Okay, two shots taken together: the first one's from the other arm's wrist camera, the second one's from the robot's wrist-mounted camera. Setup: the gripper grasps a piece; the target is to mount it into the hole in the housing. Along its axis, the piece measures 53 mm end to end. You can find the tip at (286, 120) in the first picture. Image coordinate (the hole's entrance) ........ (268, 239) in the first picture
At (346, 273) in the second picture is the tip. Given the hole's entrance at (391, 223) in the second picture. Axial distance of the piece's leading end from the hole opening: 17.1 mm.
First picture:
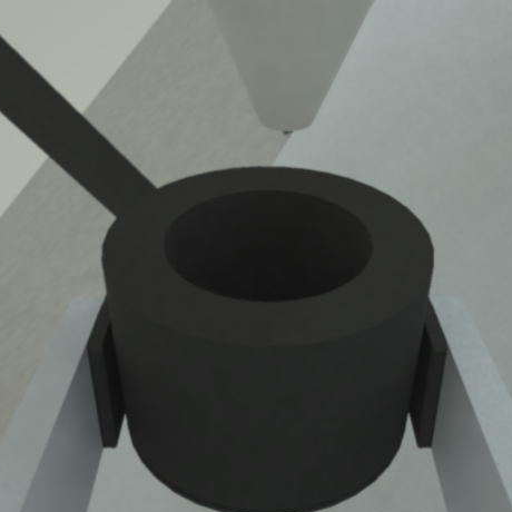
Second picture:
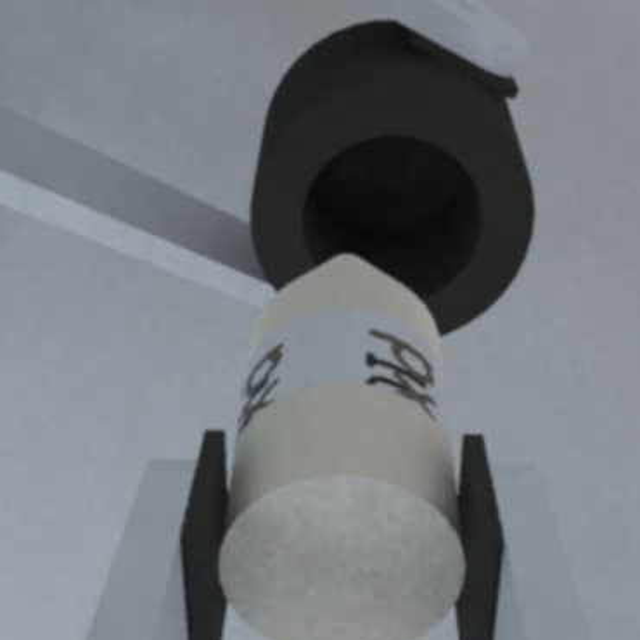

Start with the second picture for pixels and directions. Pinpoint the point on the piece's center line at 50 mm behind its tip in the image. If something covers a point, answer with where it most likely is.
(342, 546)
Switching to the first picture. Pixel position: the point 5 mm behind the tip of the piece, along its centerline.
(287, 68)
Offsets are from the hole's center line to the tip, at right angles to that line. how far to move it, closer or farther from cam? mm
farther, 6 mm
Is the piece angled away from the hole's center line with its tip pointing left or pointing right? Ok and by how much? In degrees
0°
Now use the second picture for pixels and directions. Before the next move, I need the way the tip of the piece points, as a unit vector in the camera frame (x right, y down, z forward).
[0.01, -0.61, 0.79]
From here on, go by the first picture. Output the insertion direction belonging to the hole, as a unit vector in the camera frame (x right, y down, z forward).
[-0.01, 0.80, 0.60]
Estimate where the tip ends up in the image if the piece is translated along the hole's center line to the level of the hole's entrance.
(282, 268)
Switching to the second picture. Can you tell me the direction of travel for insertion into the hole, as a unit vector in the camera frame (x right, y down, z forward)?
[0.01, -0.61, 0.79]
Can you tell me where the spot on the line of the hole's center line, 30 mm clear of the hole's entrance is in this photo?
(398, 338)
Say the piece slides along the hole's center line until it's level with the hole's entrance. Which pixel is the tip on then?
(347, 213)
